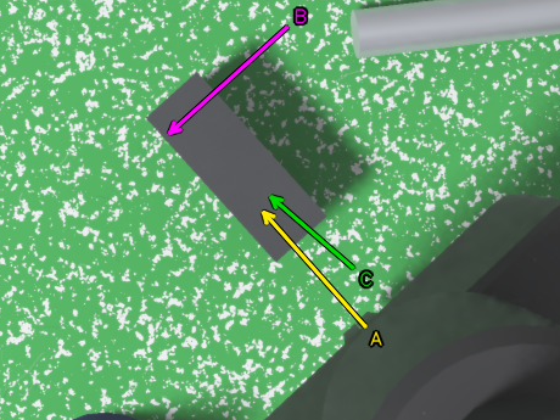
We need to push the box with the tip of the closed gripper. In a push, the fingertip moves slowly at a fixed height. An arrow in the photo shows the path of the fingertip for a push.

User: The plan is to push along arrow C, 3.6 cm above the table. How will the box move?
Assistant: It slides along with almost no turn.
